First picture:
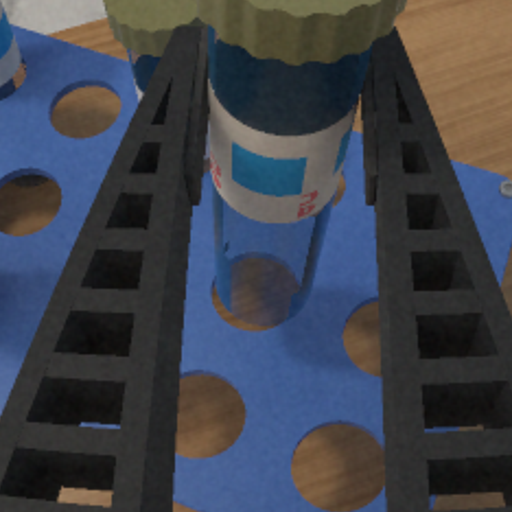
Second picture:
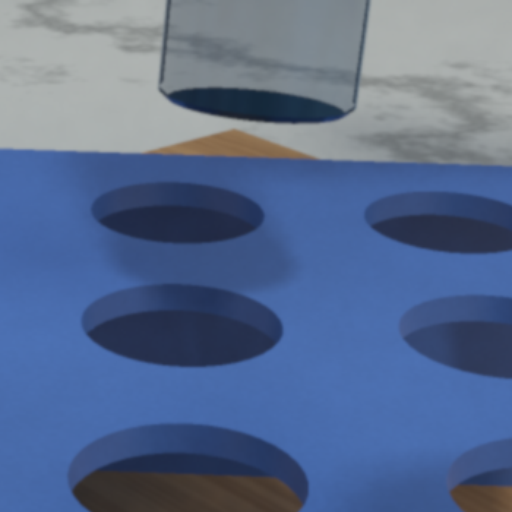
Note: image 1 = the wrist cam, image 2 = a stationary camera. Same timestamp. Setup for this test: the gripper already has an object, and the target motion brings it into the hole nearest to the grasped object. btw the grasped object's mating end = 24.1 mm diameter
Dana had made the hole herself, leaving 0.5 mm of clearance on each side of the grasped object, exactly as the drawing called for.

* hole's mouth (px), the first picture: x=255, y=290
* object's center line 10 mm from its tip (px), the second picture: x=265, y=21
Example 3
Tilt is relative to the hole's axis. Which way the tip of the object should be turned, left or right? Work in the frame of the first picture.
It should be turned to the right.
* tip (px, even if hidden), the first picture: x=263, y=281
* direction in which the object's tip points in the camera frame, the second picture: [-0.08, 0.93, 0.35]
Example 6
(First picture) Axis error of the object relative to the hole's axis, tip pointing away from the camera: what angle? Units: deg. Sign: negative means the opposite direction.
6
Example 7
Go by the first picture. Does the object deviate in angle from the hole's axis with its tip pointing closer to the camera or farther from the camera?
farther
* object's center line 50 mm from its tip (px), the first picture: x=273, y=191
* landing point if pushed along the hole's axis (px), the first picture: x=268, y=322
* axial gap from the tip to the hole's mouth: 26.2 mm
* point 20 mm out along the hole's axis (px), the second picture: x=190, y=170
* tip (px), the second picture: x=255, y=104
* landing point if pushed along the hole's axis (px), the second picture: x=241, y=302
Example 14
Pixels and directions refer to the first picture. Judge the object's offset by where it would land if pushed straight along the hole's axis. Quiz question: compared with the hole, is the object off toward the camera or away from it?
Toward it
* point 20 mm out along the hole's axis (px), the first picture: x=250, y=258
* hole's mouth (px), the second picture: x=181, y=323
